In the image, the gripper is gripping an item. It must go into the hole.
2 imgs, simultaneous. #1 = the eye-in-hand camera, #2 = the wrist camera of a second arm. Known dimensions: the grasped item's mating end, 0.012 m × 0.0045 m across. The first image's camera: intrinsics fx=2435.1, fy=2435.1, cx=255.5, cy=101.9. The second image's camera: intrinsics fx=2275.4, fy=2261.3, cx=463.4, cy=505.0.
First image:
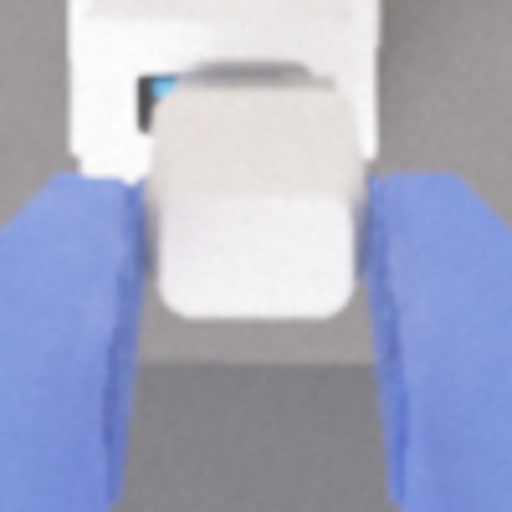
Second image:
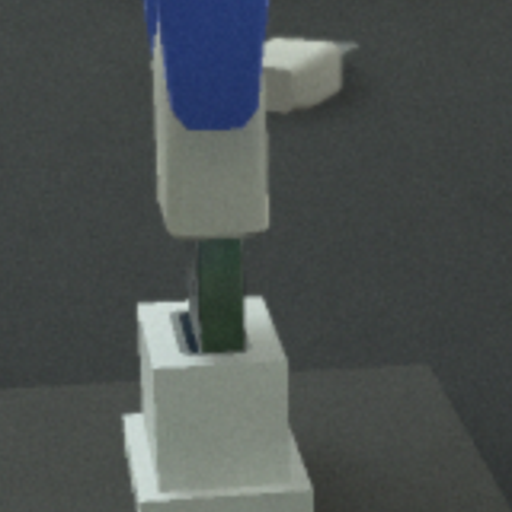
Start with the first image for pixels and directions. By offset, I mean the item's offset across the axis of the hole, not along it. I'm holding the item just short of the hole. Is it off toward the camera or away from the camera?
It's off toward the camera.

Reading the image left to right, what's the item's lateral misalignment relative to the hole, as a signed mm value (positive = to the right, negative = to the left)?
+2.8 mm

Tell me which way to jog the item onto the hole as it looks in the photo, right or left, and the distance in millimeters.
Left, 2.8 millimeters

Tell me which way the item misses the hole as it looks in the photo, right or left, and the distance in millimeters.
Right, 2.8 millimeters
